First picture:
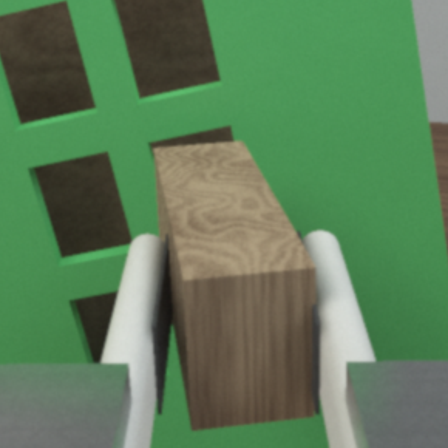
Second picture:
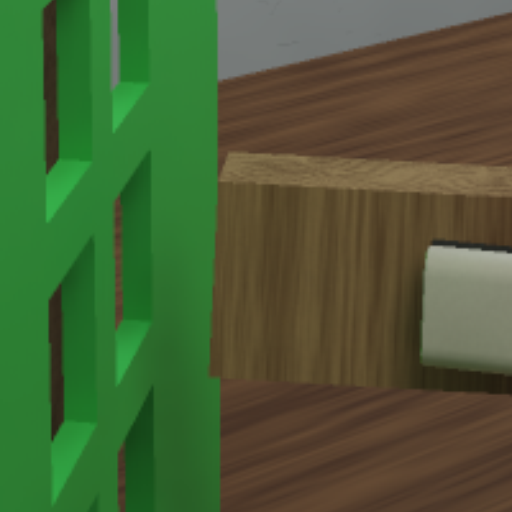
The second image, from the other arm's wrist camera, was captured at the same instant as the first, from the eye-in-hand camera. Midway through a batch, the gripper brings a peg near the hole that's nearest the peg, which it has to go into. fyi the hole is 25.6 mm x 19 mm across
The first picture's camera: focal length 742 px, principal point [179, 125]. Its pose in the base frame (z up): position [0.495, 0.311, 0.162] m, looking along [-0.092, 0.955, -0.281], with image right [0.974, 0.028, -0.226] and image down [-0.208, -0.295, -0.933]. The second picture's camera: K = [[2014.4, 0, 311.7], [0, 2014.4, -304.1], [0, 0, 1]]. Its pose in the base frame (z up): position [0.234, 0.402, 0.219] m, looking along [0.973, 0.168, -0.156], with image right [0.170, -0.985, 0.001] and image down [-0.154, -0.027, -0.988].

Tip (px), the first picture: [200, 200]
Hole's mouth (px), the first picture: [201, 185]
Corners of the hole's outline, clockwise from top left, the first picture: [147, 142], [230, 125], [253, 227], [173, 243]
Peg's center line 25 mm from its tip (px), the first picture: [219, 255]
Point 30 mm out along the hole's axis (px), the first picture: [201, 244]
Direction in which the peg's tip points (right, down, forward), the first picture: [-0.11, -0.30, 0.95]
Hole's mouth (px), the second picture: [133, 264]
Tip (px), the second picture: [219, 260]
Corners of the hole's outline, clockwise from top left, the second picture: [150, 147], [152, 321], [116, 387], [113, 202]
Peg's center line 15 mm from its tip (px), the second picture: [331, 266]
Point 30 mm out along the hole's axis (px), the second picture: [354, 281]
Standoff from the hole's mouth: 11.7 mm
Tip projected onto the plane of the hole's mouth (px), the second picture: [134, 254]
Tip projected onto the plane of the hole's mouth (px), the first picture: [200, 180]
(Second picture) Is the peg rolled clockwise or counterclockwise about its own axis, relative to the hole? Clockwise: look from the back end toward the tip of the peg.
Clockwise
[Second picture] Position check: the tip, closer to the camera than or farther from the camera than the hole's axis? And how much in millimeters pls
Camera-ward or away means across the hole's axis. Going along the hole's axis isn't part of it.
0.5 mm closer
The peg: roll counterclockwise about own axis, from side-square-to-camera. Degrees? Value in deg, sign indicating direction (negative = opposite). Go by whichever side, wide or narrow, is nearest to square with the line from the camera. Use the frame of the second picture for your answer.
15
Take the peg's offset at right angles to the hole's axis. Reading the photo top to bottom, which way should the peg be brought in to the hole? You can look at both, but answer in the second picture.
Toward the bottom
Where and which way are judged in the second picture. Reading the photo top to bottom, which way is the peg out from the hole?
Toward the top
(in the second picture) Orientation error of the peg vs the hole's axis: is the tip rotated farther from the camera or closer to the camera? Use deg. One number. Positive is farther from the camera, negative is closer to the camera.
-8
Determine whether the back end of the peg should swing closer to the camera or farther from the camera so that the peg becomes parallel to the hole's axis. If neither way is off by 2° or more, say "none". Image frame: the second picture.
Closer
